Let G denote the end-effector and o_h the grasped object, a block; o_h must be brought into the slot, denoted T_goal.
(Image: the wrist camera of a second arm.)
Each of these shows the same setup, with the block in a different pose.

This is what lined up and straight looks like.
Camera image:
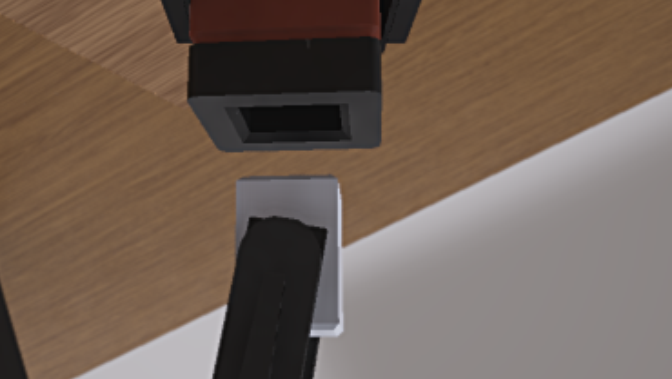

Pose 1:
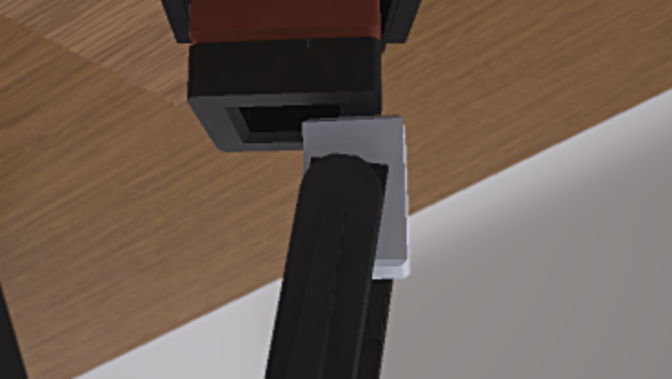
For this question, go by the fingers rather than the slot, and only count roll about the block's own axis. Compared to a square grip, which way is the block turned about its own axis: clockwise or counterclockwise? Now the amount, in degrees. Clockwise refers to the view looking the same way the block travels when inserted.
clockwise, 5 degrees
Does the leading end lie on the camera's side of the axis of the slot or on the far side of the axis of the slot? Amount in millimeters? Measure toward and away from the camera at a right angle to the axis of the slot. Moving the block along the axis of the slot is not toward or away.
camera's side, 0.5 mm
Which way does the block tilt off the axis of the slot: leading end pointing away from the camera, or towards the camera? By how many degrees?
0 degrees
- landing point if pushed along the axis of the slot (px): (356,123)

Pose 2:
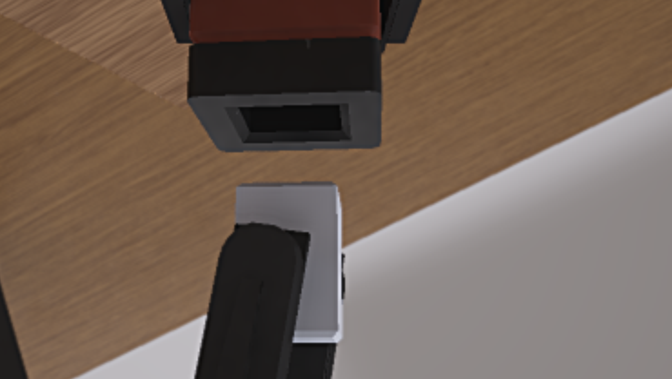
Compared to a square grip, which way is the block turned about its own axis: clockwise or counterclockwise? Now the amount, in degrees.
clockwise, 13 degrees
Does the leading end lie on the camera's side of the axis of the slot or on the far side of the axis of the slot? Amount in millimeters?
0.0 mm
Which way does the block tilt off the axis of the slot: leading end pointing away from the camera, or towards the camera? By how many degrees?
0 degrees
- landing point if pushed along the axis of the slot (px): (291,125)

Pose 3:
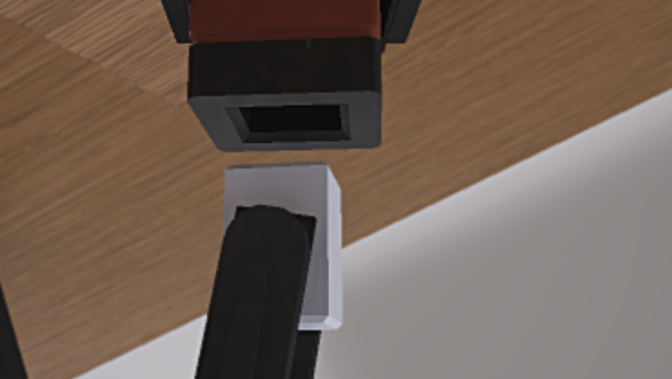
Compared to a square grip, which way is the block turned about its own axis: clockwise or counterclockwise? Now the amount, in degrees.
0 degrees
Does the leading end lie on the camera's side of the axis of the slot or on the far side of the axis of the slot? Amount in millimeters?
camera's side, 4.6 mm
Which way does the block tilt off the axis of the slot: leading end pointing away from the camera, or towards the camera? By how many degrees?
0 degrees
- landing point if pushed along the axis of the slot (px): (285,115)

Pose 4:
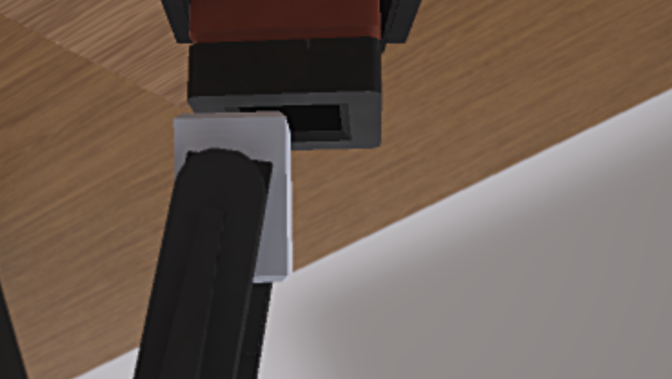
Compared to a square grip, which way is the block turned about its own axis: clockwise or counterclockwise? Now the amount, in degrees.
clockwise, 2 degrees
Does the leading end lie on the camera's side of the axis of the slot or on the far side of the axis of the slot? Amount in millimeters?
camera's side, 13.3 mm
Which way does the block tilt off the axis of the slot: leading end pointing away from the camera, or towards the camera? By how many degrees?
towards, 9 degrees
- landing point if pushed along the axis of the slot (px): (236,95)

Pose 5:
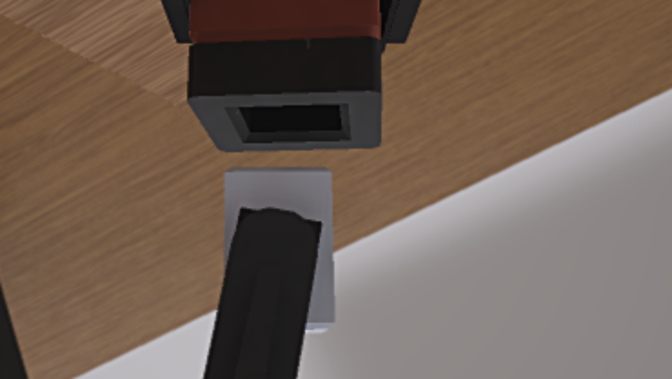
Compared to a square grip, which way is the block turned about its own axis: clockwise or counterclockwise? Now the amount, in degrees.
0 degrees
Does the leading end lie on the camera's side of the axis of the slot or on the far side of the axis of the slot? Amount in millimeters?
camera's side, 6.0 mm
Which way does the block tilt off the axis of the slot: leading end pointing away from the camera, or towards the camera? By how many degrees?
towards, 2 degrees
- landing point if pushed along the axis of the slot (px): (277,112)

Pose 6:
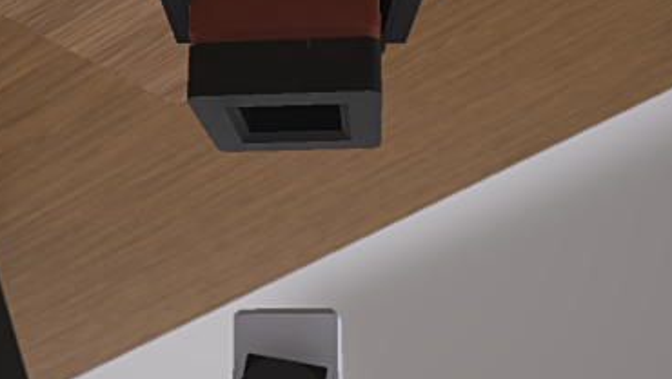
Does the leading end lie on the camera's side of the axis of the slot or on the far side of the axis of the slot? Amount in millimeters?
far side, 1.7 mm
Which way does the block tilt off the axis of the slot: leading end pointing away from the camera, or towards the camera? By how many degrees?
0 degrees
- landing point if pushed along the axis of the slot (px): (290,128)

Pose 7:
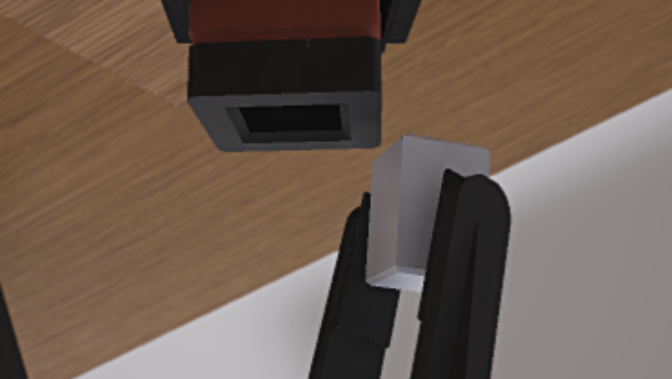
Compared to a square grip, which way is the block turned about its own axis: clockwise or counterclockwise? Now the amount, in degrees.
counterclockwise, 21 degrees
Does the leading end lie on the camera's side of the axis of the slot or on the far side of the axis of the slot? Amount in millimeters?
far side, 10.9 mm
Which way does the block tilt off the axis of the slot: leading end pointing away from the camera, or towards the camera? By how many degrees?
away, 3 degrees
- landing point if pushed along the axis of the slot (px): (428,141)
